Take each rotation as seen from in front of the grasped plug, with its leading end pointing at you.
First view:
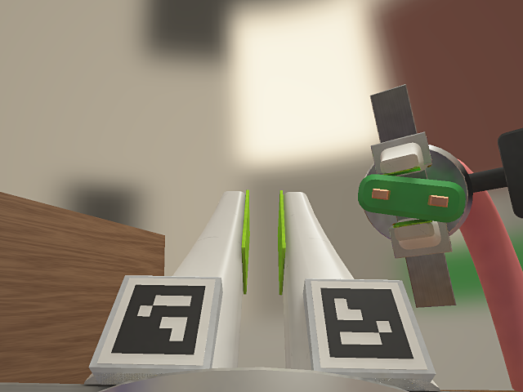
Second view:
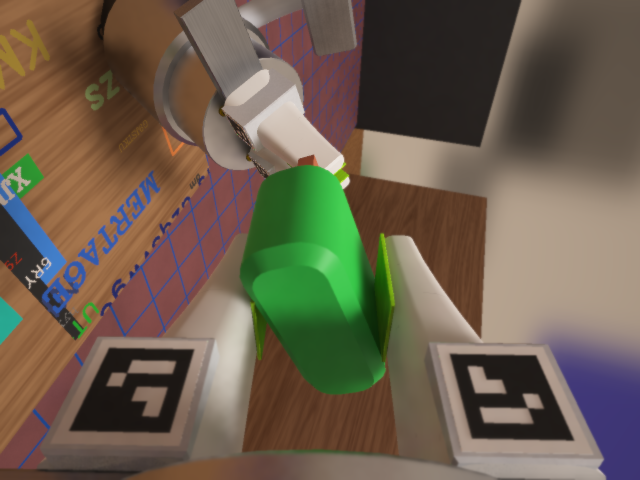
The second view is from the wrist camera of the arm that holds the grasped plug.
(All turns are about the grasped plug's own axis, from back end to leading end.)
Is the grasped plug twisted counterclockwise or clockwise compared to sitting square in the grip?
clockwise
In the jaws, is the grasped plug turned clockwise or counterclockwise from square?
clockwise
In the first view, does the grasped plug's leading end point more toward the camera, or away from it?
toward
